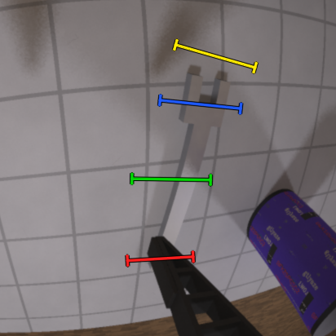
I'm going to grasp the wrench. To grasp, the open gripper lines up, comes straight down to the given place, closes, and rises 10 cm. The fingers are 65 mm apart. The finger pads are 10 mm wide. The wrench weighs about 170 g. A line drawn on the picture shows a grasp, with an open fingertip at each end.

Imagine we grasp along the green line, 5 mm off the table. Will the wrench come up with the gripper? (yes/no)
yes
